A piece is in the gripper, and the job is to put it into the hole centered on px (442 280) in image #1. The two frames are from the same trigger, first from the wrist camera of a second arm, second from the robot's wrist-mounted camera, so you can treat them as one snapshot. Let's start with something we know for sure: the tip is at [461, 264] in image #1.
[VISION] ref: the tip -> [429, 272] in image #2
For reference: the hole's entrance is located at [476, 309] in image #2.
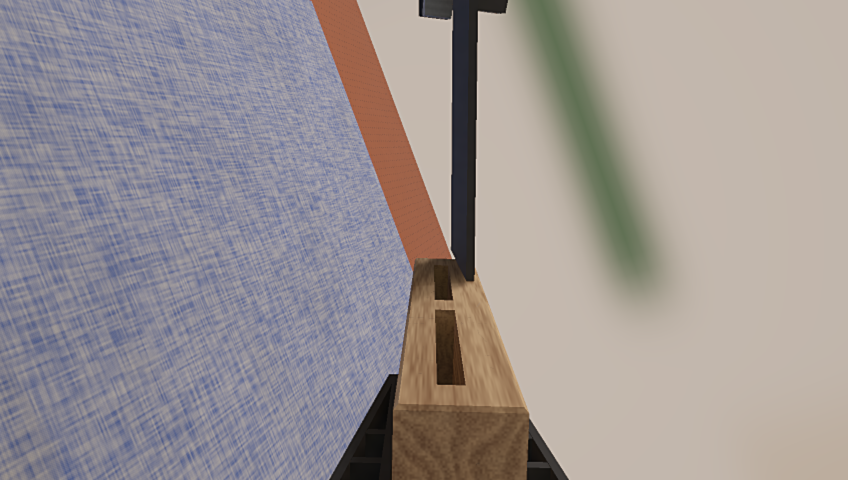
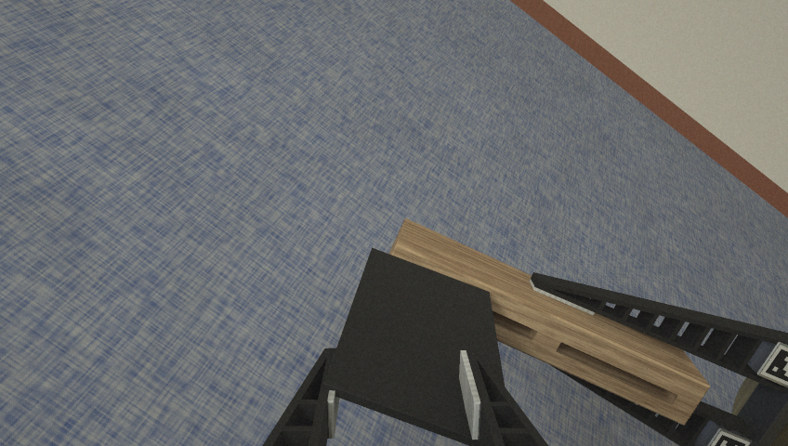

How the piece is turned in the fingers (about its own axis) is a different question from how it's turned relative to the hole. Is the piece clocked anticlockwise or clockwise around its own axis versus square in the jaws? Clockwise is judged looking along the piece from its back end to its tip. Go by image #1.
clockwise
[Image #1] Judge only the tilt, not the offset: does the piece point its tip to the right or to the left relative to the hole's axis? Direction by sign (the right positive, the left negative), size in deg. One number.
1
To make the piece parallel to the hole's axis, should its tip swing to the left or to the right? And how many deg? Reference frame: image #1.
1° left
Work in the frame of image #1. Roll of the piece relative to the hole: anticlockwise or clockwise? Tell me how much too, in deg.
3° anticlockwise
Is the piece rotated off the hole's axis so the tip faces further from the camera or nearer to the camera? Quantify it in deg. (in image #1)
2° further
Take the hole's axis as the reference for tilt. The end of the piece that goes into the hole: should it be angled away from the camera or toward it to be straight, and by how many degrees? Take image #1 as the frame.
Toward the camera, 2°
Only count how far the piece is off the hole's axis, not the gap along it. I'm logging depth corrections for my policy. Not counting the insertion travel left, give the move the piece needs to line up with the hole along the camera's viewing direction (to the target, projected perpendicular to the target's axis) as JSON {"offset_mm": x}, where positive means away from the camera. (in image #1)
{"offset_mm": -23.0}
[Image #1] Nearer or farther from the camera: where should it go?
nearer
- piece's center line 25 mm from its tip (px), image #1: [462, 183]
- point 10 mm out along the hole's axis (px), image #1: [443, 244]
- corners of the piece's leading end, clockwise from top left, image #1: [450, 250], [457, 250], [474, 281], [466, 281]
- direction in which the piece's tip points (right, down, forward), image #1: [0.00, 0.99, 0.17]
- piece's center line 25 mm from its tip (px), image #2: [427, 297]
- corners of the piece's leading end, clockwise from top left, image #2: [372, 247], [489, 291], [486, 296], [369, 252]
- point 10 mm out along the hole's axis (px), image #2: [477, 319]
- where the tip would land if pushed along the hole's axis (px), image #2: [429, 271]
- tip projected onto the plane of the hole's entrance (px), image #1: [461, 267]
